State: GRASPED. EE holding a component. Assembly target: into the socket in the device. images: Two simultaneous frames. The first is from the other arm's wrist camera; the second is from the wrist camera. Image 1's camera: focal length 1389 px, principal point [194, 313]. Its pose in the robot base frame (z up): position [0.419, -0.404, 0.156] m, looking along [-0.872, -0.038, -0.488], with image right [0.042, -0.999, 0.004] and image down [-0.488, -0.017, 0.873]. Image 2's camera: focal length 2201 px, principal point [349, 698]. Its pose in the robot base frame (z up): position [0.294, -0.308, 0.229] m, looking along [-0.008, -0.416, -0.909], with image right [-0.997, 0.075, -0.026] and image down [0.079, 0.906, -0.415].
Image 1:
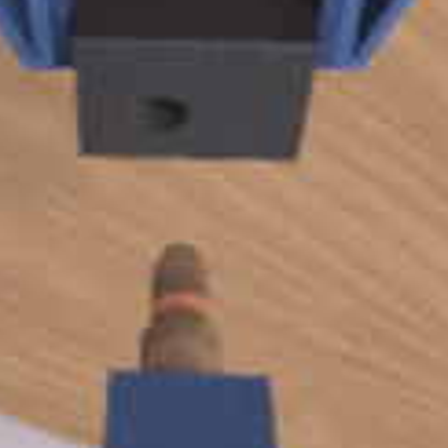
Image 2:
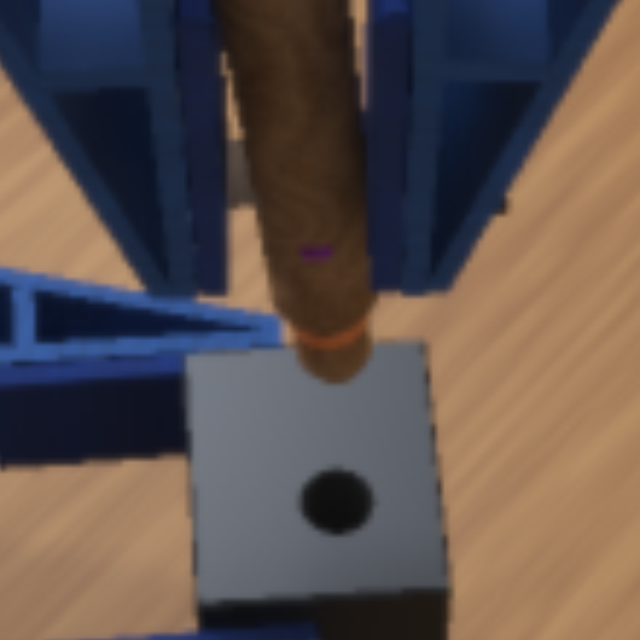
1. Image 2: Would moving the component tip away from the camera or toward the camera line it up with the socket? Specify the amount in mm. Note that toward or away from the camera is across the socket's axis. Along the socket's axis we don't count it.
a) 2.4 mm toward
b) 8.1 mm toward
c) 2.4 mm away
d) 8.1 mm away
a
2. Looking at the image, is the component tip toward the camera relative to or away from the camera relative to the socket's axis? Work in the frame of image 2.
away
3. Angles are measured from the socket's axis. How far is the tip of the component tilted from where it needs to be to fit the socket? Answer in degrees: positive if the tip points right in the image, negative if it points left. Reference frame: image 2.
+4.6°
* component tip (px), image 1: [180, 252]
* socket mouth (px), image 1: [160, 114]
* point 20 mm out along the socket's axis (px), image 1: [158, 266]
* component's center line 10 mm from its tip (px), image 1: [180, 331]
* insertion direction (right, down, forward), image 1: [0.00, -0.89, 0.46]
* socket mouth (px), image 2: [336, 501]
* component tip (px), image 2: [336, 365]
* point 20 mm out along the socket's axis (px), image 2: [337, 378]
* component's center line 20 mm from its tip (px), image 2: [315, 216]
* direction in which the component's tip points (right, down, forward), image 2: [0.07, 0.41, 0.91]
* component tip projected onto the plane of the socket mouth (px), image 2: [336, 478]
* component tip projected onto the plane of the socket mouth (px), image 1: [180, 116]
